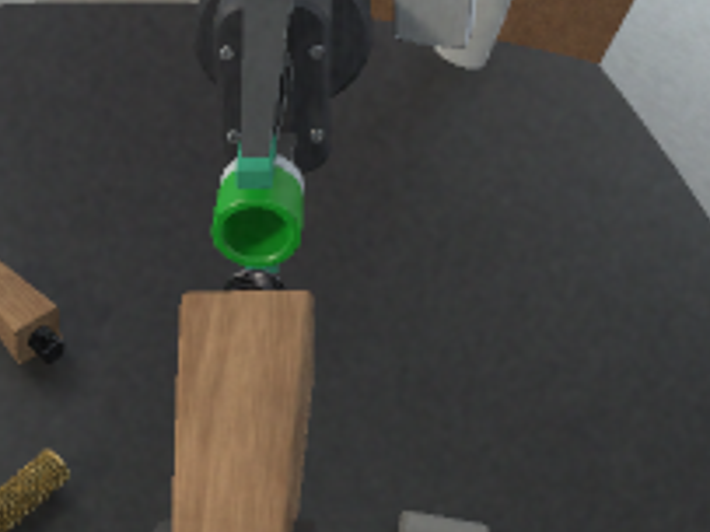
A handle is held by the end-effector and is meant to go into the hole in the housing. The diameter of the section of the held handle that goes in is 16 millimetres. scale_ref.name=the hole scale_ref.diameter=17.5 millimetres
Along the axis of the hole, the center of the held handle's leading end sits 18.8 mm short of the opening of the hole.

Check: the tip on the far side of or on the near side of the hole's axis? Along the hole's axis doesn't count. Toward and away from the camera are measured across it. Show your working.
Tip at [254, 290], hole at [256, 235]
Gap along the axis ≈ 18.8 mm
Pushed straight in, it lands at [259, 244]
Its miss has a component of 8.9 px to the far side
Scale that way ≈ 2.86 px/mm
Offset = 8.9 / 2.86 = 3.1 mm
Final answer: far side

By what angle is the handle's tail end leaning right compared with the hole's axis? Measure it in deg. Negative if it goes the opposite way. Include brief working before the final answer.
Tip at [254, 290]
50 mm back along its center line: [241, 450]
If it were straight, that would be at [238, 450]
The difference has a component of 2.7 px right
At about 4.69 px/mm, that's 2.7 / 4.69 = 0.6 mm
Its tail end leans asin(0.6 / 50) = 1° that way, so its tip points left
Final answer: +1
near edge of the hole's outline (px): [259, 209]
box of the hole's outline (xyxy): [223, 209, 289, 259]
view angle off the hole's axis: 39°
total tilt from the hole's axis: 1°
